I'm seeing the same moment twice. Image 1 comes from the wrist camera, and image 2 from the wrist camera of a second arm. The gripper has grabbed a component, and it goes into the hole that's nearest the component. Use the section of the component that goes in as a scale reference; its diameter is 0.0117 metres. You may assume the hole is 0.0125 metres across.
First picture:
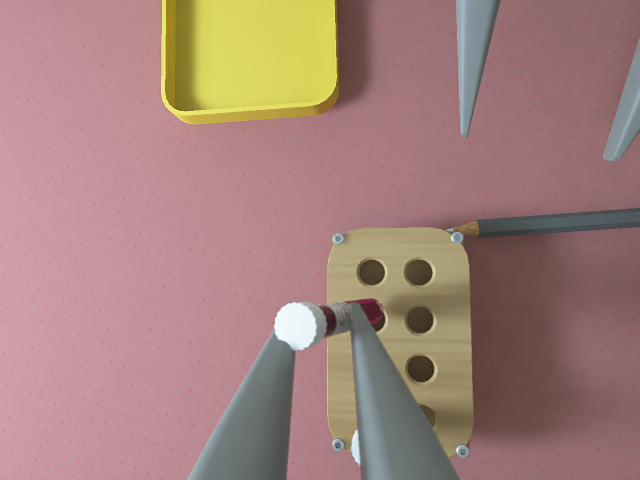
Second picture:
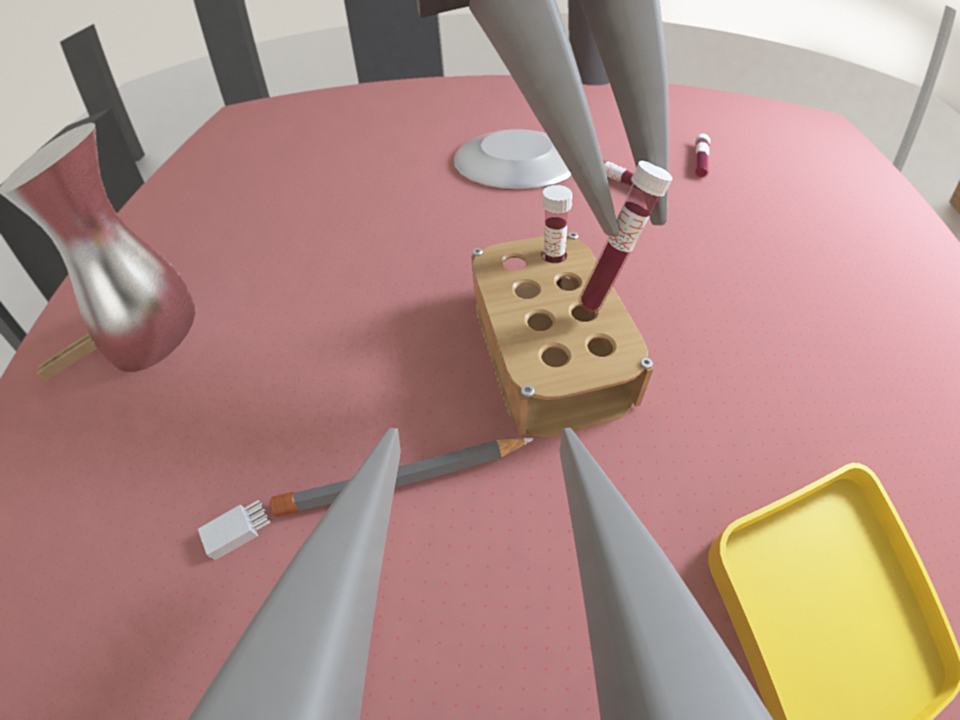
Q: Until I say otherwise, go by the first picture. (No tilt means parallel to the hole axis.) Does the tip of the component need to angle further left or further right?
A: Further left
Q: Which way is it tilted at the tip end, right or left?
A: right
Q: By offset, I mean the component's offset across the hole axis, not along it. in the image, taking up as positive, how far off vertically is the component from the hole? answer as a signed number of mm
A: +4.7 mm
